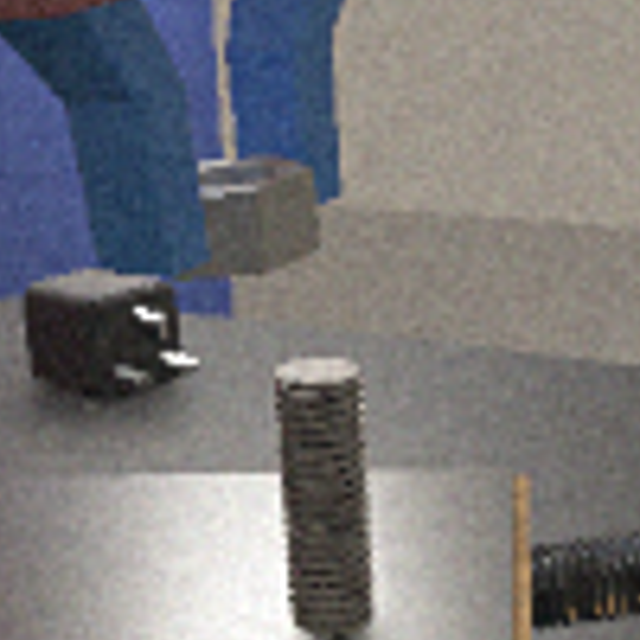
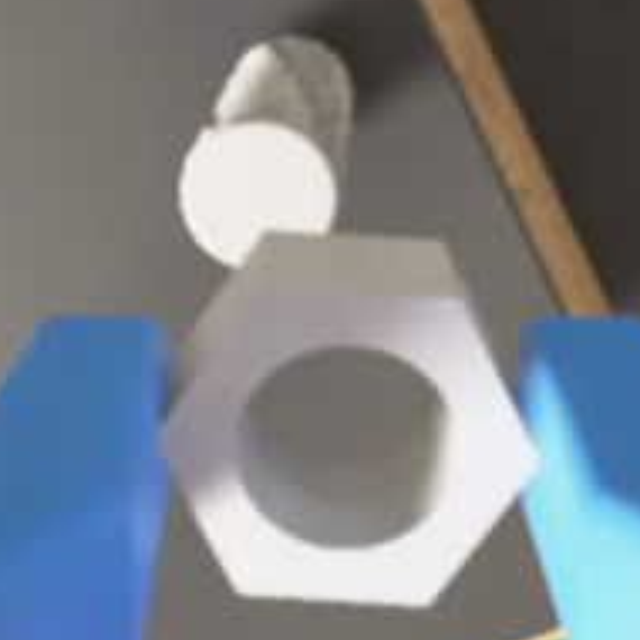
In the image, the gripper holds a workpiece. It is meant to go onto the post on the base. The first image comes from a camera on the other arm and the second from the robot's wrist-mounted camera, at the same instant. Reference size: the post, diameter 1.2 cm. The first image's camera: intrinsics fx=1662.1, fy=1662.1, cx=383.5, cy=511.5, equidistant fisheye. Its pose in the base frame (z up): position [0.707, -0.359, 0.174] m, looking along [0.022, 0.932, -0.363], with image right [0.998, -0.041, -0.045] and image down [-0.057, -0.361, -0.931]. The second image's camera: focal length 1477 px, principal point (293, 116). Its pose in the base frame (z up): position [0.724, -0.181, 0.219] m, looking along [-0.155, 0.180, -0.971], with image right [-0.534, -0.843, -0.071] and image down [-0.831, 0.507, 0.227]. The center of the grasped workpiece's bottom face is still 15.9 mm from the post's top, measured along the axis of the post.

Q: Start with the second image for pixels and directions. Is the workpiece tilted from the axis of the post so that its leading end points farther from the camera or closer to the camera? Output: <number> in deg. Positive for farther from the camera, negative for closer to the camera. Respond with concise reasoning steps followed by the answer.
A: Leading end at (341, 375)
10 mm back along its center line: (346, 448)
If it were straight, that would be at (334, 445)
The difference has a component of 1.3 px farther from the camera
At about 16.08 px/mm, that's 1.3 / 16.08 = 0.1 mm
Its back end leans asin(0.1 / 10) = 1° that way, so its leading end points closer to the camera
Answer: -1
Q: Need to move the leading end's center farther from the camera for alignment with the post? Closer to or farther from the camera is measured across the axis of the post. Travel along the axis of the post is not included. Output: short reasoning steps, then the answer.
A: The second image: leading end at (341, 375), post at (259, 196)
The first image: leading end at (233, 256), post at (317, 370)
Let g be the gap along the axis, d the offset away from the second image's camera, and s the offset to the right in the second image
s ≈ 7.9 mm
In the second image it looks 9.2 mm out along the axis: 0.29 g + 0.95 d - 0.12 s = 9.2
In the first image it looks 14.8 mm out along the axis: 0.96 g + 0.19 d - 0.2 s = 14.8
Solving: g = 15.9 mm, d = 5.8 mm
Answer: no
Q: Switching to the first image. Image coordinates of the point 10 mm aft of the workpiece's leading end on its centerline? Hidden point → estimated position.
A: (223, 178)
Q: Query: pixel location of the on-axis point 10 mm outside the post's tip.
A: (313, 294)
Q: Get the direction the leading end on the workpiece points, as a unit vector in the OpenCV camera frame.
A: [0.10, 0.91, 0.41]
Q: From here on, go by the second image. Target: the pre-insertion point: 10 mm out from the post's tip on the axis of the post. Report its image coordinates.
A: (245, 238)
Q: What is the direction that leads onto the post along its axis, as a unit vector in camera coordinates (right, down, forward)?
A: [0.07, -0.23, 0.97]
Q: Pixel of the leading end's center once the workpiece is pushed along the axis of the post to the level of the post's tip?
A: (349, 290)
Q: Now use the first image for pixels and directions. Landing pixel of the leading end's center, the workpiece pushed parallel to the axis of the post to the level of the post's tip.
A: (242, 378)
